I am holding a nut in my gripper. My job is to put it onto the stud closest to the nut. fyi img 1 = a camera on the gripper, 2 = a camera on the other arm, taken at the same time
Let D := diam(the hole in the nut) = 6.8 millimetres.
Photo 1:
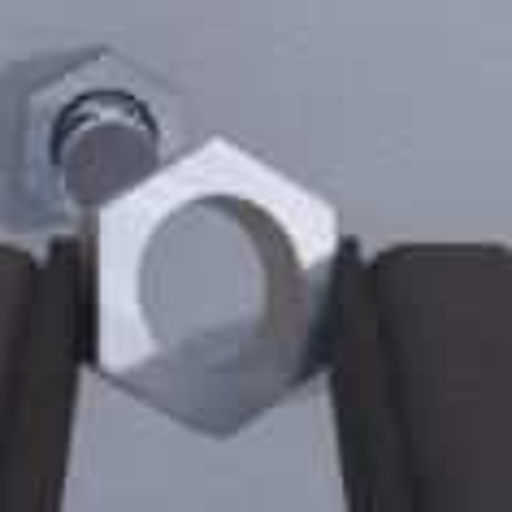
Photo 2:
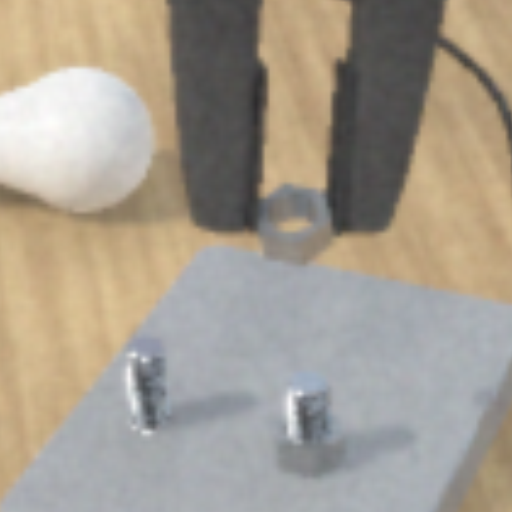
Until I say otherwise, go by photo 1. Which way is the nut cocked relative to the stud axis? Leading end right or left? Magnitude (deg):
left, 9.9°
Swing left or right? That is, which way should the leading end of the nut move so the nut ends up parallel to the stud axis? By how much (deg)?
right, 9.9°
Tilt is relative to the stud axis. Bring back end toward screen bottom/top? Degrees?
Toward screen bottom, 15.3°
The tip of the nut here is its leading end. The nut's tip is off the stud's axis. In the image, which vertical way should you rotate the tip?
Up
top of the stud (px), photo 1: (110, 170)
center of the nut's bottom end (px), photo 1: (187, 286)
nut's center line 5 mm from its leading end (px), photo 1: (220, 284)
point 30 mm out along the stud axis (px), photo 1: (145, 330)
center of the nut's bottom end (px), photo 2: (296, 237)
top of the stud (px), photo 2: (308, 382)
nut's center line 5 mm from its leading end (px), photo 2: (292, 212)
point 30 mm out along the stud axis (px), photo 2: (312, 198)
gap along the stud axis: 24 mm
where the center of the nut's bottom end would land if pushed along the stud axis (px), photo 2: (293, 383)
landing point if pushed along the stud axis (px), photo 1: (148, 170)
